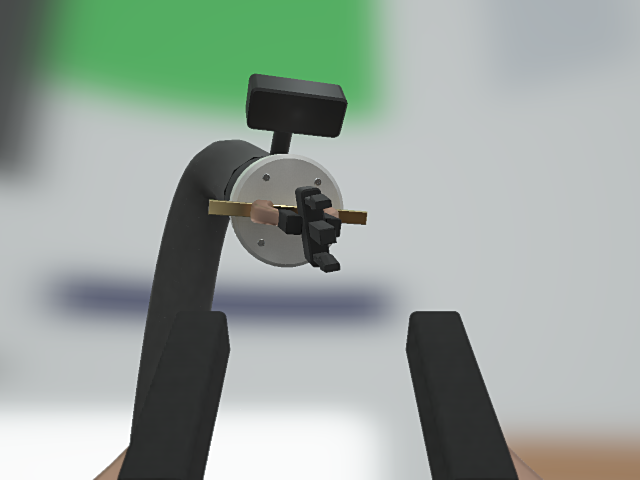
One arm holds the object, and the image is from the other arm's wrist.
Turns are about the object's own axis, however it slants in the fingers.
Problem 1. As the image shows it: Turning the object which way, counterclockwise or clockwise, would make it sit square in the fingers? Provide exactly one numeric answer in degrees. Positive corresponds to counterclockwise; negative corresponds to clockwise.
-13.5
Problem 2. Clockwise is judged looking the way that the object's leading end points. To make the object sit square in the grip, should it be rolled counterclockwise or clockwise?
Counterclockwise
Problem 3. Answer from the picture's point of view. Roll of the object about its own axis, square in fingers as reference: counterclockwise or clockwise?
Counterclockwise
